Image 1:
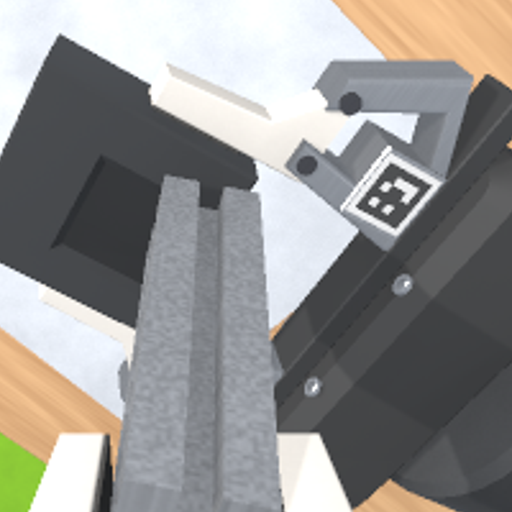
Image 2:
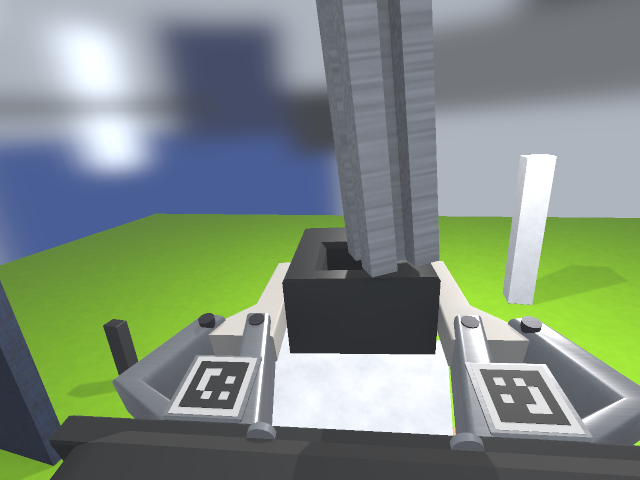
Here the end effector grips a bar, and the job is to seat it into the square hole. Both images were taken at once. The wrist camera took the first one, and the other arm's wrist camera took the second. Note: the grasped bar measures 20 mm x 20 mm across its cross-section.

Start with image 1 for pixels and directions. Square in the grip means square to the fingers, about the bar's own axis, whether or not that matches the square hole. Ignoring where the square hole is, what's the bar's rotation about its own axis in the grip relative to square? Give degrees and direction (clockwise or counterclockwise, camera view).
13° clockwise

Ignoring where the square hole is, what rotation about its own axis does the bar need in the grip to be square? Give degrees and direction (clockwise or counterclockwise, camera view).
13° counterclockwise

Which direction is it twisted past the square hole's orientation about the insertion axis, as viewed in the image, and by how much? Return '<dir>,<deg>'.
counterclockwise,18

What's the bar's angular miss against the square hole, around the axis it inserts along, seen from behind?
18 degrees counterclockwise

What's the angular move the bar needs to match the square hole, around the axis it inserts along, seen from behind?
18 degrees clockwise

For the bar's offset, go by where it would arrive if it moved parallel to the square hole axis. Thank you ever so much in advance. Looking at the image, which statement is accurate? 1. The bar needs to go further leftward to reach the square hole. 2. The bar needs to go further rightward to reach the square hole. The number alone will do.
1

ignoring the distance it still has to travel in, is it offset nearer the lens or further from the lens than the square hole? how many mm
nearer the lens, 3.1 mm

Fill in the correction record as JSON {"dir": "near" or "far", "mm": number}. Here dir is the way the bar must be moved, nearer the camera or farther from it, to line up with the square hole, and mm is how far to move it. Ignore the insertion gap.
{"dir": "far", "mm": 3.1}

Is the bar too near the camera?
Yes

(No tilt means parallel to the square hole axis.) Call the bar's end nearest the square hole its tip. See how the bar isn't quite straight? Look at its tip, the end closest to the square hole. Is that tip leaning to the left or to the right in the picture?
Right

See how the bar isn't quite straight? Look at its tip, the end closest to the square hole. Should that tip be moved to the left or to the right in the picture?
Left

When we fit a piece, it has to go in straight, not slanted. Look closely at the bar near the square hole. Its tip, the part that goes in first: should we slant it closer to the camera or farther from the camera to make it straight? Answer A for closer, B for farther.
B

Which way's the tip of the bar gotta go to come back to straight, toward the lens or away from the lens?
Away
